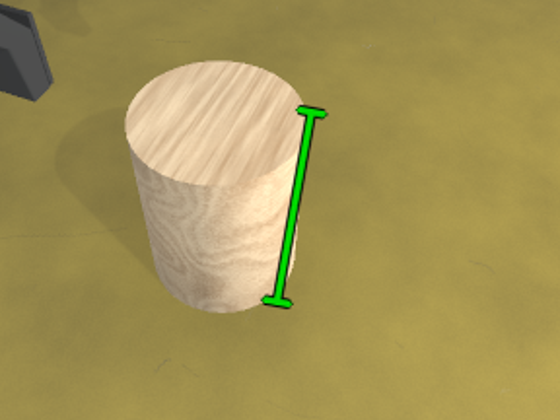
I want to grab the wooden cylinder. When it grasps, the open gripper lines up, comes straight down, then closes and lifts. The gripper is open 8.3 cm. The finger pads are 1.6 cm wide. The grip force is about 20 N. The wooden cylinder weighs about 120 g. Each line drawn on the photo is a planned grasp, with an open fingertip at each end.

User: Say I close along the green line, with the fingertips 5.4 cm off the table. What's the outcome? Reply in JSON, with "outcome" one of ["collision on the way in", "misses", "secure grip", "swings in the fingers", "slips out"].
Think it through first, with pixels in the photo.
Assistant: Open fingertips: (276, 301) and (311, 112)
Way in: clear.
The fingers overlap it by 2.1 cm from their tips.
They meet a corner or a slope.
That's too steep for friction to hold.
Answer: {"outcome": "slips out"}
